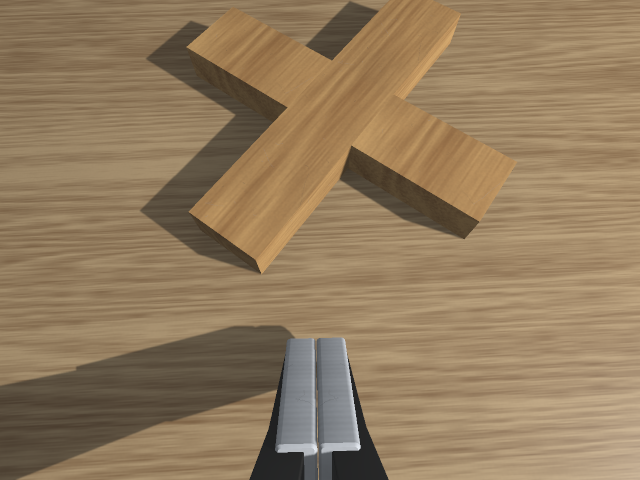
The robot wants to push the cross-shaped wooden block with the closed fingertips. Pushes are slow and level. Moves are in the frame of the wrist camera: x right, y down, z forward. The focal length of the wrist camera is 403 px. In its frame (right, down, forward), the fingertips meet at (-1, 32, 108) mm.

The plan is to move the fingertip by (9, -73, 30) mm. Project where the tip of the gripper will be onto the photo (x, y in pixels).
(344, 119)

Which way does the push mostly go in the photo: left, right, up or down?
up

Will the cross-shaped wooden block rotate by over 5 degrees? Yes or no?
No
